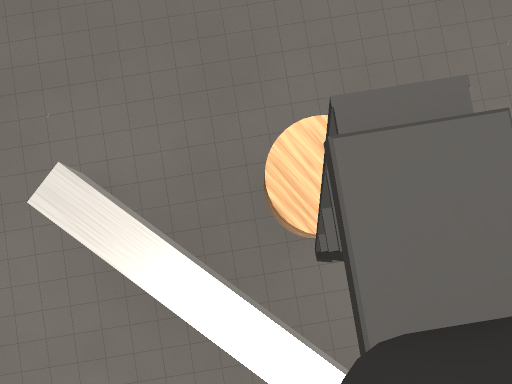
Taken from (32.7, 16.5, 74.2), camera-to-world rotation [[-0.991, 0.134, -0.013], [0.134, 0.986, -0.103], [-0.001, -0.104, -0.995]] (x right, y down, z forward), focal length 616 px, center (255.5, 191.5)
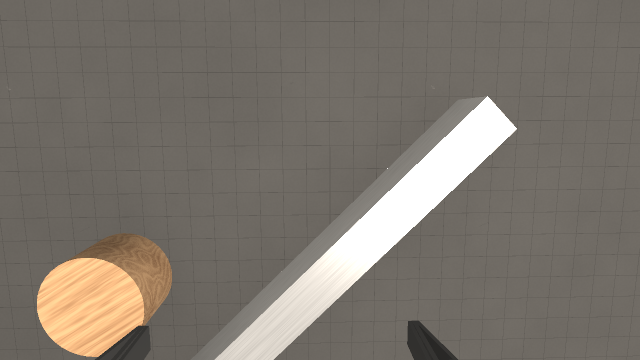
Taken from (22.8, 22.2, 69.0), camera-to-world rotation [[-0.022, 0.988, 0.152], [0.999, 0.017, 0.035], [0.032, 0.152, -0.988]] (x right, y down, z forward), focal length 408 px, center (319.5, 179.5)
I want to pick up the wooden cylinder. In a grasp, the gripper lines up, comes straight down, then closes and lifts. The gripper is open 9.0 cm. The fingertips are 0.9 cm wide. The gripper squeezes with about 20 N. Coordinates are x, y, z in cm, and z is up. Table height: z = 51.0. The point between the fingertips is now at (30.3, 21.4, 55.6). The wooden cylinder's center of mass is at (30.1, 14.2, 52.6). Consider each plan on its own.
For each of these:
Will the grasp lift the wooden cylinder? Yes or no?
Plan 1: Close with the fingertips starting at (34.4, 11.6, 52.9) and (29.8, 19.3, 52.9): No
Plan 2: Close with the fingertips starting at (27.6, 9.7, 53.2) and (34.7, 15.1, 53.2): No
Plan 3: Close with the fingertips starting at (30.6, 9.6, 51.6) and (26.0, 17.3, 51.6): No
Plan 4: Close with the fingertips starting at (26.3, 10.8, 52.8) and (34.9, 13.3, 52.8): No
